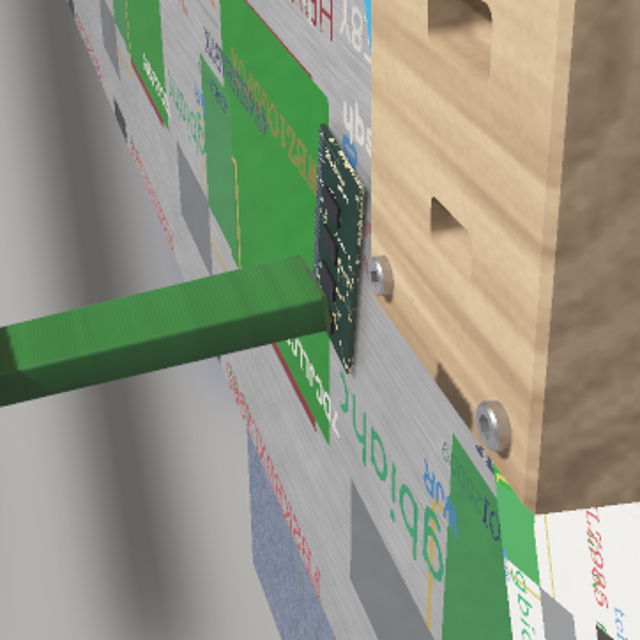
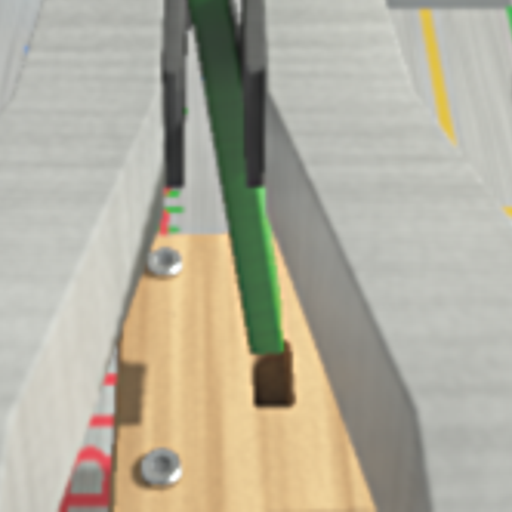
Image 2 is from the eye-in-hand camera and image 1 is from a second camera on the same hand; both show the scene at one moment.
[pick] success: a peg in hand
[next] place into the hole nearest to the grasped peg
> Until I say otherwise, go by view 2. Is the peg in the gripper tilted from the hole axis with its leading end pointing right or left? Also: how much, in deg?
right, 6.9°

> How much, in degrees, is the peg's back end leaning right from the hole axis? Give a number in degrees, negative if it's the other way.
-6.9

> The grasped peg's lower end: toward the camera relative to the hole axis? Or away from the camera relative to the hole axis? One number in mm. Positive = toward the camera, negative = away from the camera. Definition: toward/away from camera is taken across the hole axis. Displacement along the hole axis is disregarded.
+4.0

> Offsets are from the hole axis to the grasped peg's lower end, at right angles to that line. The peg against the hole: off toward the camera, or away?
toward the camera

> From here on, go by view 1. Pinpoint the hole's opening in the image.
(450, 237)

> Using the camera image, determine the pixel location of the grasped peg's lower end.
(317, 290)

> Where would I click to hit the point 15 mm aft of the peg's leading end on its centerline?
(150, 330)

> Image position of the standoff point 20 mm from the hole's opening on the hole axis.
(227, 270)

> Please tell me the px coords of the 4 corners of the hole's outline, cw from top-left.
(431, 193), (472, 236), (470, 284), (430, 238)

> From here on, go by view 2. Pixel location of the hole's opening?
(272, 373)

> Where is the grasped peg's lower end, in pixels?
(265, 325)

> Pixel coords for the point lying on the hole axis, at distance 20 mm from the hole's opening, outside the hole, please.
(275, 251)

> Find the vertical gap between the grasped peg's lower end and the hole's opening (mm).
13.1 mm

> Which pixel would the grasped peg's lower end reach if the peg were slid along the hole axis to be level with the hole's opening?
(264, 404)

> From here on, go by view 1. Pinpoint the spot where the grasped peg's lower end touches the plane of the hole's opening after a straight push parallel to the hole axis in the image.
(468, 268)
